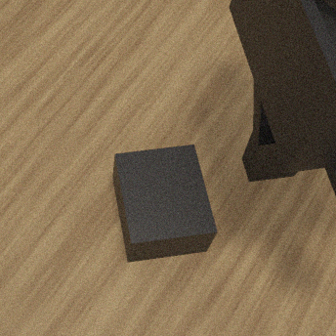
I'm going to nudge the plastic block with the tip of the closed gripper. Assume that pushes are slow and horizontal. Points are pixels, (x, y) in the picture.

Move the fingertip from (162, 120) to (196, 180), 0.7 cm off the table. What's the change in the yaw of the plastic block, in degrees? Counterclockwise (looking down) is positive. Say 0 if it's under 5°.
-21
